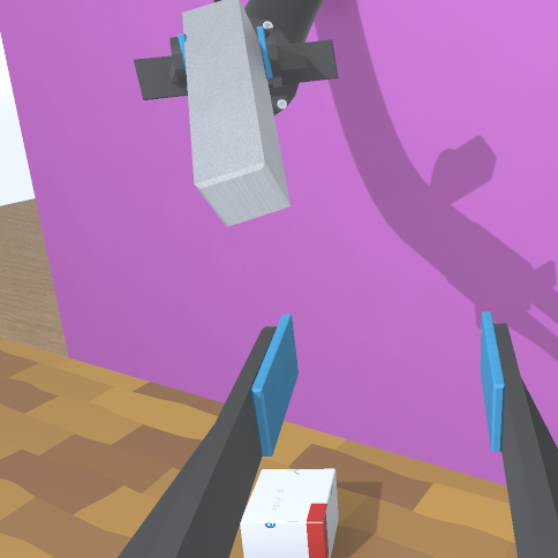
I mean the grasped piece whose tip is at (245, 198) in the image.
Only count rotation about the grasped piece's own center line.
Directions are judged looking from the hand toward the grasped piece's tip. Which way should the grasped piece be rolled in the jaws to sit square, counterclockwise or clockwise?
counterclockwise
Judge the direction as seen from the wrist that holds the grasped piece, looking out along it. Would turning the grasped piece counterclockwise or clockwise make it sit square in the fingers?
counterclockwise
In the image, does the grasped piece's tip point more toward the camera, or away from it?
toward
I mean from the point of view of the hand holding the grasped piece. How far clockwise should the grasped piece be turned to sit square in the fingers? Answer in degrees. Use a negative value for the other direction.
-13
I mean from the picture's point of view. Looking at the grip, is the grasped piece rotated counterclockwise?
yes
